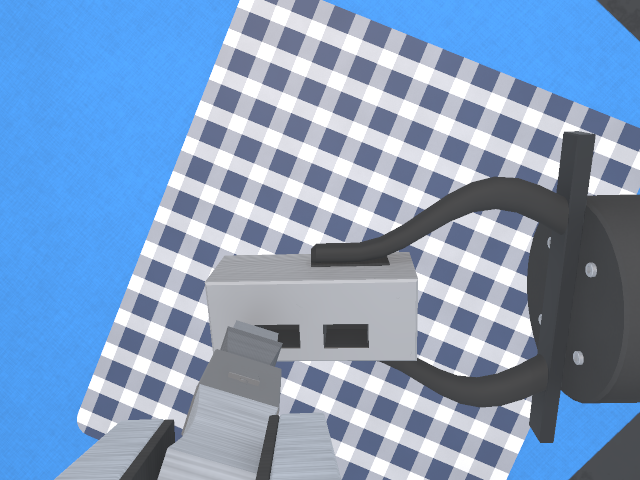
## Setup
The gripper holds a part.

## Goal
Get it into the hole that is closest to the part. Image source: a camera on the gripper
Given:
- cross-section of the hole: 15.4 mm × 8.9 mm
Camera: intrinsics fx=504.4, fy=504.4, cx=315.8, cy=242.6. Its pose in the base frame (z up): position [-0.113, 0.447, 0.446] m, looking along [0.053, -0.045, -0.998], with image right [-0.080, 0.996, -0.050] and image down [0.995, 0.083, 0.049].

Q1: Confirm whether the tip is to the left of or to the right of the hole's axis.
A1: left

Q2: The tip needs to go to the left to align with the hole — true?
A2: no

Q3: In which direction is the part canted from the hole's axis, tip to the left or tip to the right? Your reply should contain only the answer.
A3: left

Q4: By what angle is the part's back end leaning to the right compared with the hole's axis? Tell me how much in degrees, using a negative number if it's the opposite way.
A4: +2

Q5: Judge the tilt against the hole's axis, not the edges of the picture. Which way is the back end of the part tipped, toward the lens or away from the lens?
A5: Toward the lens

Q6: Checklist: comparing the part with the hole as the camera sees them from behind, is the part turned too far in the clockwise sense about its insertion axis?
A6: Yes

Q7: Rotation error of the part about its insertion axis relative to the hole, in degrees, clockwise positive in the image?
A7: +21

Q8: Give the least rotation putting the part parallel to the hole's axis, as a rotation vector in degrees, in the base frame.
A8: [6, 13, -1]

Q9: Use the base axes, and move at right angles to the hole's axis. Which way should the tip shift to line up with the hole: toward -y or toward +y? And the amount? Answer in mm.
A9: +y, 7.7 mm

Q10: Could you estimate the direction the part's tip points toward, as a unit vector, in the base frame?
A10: [-0.03, -0.10, -0.99]

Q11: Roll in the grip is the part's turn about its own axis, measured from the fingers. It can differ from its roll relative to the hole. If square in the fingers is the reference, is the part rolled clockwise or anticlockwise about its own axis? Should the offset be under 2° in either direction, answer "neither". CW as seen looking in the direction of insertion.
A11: clockwise

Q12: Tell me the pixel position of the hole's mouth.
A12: (277, 336)

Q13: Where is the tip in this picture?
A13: (253, 337)

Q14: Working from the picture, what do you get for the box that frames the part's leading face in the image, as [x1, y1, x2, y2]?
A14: [230, 320, 277, 354]

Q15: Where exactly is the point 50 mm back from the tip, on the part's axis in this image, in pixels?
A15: (238, 392)

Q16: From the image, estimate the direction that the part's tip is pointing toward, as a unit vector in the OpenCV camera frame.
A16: [-0.05, -0.08, 1.00]

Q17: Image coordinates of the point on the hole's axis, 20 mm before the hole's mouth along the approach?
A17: (268, 366)

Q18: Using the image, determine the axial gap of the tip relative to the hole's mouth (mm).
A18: 5.2 mm

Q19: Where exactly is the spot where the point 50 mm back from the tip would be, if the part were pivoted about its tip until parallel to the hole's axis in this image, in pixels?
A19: (217, 432)

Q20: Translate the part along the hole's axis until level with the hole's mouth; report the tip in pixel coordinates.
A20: (256, 330)
